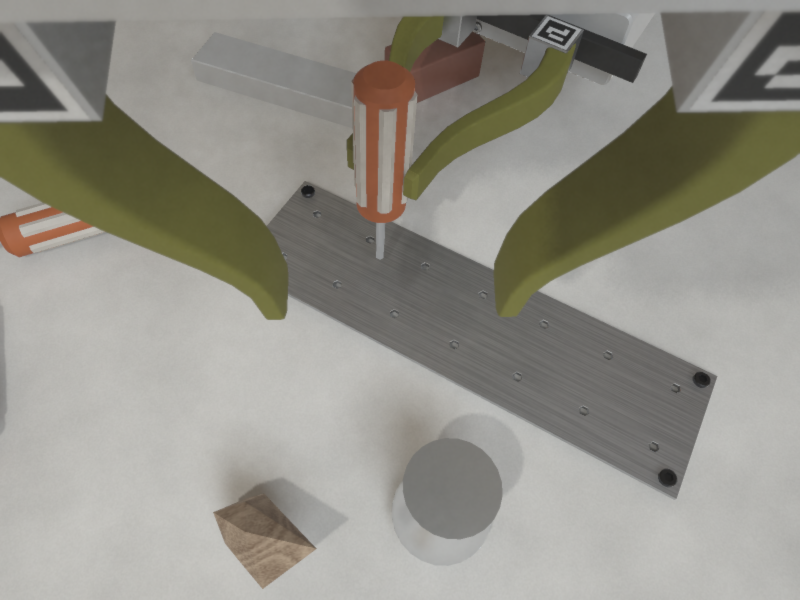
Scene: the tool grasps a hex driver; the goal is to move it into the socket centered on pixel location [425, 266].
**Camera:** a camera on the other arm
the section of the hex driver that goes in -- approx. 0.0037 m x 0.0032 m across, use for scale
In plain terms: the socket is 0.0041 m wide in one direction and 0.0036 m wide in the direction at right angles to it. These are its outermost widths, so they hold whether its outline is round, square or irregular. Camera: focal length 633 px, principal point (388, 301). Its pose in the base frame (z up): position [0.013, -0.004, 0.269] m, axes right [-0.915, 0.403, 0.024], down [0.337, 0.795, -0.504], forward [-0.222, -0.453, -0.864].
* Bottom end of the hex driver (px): (379, 256)
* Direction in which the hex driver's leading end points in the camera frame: [-0.03, 0.51, 0.86]
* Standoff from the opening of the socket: 8.5 mm
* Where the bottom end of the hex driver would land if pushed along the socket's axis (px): (379, 267)

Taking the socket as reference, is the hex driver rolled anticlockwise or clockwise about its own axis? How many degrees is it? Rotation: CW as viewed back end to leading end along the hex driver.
Can't tell exactly from this view: probably between 6.0 degrees clockwise and 28.0 degrees anticlockwise. A closer look or another angle would help.

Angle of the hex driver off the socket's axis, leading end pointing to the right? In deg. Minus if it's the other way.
-0.1

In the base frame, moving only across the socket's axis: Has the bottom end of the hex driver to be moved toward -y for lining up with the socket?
No

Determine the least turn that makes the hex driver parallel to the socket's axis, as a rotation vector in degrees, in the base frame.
[0, 0, 0]

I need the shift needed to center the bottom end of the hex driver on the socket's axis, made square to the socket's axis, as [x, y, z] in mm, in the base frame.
[-19.1, 7.7, 0.0]

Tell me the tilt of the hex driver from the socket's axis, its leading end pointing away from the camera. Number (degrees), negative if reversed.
-0.5

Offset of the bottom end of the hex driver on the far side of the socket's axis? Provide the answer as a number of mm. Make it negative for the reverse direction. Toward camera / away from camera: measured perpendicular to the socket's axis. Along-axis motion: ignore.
-2.2

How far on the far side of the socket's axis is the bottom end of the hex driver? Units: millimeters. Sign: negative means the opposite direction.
-2.2

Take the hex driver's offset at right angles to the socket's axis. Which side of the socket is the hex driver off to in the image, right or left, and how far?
Left, 20.5 mm

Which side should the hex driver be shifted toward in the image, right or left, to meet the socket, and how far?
Right, 20.5 mm

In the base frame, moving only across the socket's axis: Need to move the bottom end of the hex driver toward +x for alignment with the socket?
No
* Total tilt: 0.5 degrees
